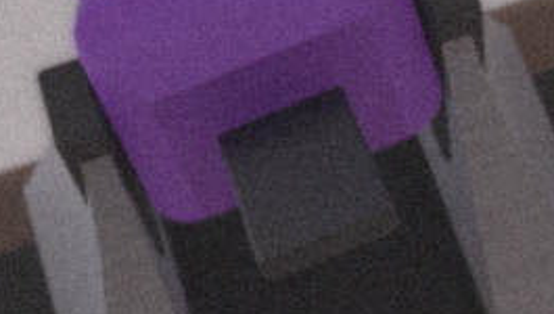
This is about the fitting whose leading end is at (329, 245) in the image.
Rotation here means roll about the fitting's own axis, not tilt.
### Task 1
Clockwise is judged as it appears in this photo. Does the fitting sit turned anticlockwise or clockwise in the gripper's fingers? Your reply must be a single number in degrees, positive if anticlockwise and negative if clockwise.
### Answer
5
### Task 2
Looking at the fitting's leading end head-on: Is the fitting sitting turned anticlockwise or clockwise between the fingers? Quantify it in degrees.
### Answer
Anticlockwise, 5°
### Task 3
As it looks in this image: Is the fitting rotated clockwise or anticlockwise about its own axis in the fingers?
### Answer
Anticlockwise
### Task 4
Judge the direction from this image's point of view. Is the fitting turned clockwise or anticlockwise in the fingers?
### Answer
Anticlockwise
